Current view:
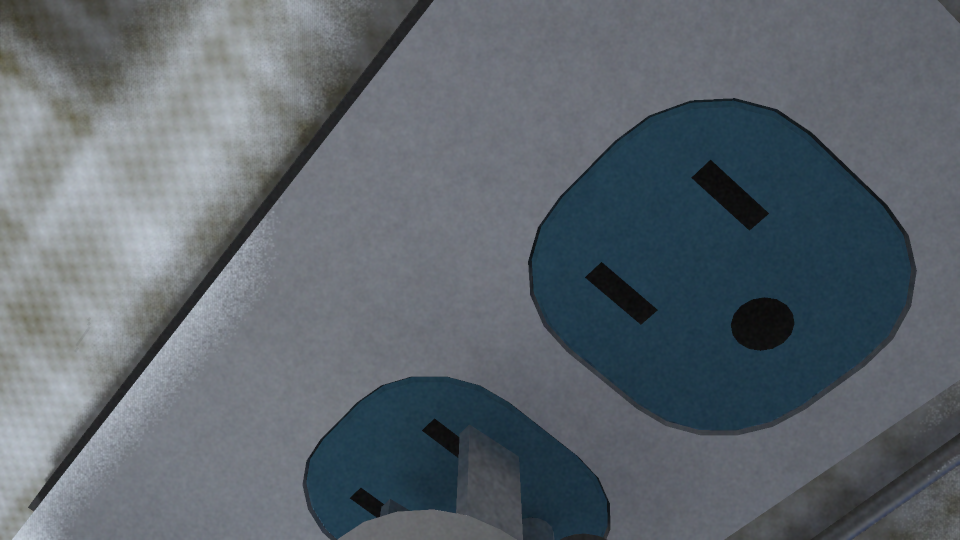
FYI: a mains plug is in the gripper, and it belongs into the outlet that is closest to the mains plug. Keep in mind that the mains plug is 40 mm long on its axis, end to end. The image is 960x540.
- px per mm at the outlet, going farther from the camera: 7.2
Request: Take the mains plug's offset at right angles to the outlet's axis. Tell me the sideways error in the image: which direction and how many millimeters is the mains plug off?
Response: Right, 3.4 mm
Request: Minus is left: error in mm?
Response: 3.4 mm
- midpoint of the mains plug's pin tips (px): (487,503)
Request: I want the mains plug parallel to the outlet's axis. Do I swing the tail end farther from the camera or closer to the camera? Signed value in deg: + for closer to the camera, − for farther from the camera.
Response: 2
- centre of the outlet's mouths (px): (453,506)
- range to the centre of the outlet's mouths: 9.0 cm
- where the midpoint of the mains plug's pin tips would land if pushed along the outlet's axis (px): (489,496)
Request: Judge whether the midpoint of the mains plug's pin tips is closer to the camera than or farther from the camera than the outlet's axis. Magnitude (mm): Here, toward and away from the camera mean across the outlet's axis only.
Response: closer, 2.4 mm
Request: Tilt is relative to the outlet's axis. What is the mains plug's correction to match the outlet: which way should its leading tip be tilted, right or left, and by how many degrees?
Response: Right, 7 degrees
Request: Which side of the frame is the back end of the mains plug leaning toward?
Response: Right
